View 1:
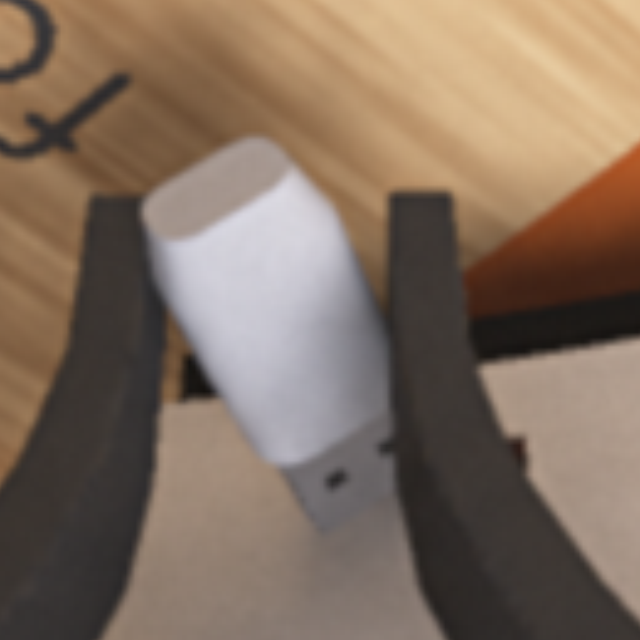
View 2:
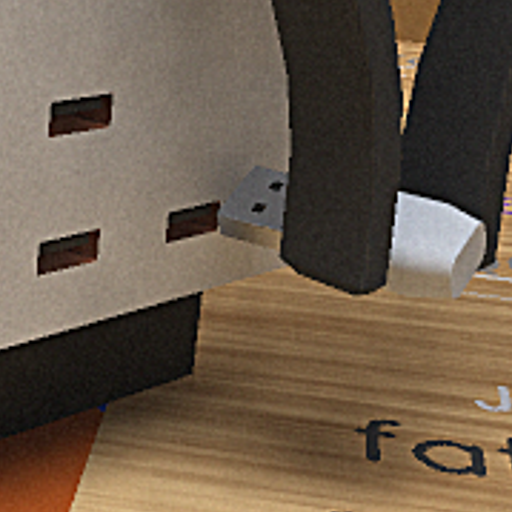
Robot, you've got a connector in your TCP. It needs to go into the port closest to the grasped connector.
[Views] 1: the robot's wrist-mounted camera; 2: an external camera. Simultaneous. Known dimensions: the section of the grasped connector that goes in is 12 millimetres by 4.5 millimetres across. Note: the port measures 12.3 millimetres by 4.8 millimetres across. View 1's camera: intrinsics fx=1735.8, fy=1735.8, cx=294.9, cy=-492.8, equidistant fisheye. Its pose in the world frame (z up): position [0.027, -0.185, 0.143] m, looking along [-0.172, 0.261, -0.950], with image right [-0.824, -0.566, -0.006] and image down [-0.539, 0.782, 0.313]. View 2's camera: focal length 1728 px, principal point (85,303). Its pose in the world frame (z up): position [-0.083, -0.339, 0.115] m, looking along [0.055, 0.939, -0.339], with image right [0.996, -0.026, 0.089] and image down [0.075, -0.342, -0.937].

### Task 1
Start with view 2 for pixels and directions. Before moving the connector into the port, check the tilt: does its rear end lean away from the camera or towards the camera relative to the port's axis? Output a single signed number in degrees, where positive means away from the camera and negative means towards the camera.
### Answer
8
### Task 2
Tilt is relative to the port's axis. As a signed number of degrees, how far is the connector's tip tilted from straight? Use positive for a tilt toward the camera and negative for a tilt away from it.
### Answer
+8°
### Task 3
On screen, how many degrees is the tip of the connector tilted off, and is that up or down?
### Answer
3°, down
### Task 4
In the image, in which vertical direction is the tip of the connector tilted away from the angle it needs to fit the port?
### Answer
Down
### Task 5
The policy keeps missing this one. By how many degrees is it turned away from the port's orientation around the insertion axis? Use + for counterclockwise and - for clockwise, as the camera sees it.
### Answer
29°
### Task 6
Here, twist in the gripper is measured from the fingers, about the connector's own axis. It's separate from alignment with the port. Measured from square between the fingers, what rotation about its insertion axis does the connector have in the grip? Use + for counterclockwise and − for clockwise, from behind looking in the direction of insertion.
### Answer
29°
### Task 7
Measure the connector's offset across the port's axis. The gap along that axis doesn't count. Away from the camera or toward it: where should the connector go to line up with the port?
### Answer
Toward it
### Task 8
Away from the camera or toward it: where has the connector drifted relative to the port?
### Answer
Away from it
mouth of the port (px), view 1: (458,463)
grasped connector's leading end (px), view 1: (369,486)
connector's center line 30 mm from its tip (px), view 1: (252,260)
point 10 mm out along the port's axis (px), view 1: (443,392)
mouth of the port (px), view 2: (193,221)
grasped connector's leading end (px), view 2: (237,199)
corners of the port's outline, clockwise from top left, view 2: (168,212), (221,200), (217,230), (165,243)
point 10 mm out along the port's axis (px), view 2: (245,239)
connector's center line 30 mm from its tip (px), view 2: (417,247)
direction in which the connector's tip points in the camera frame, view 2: [-0.82, -0.26, 0.52]
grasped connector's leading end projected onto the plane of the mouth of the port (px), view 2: (227,196)
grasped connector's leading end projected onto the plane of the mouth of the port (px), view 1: (372,498)
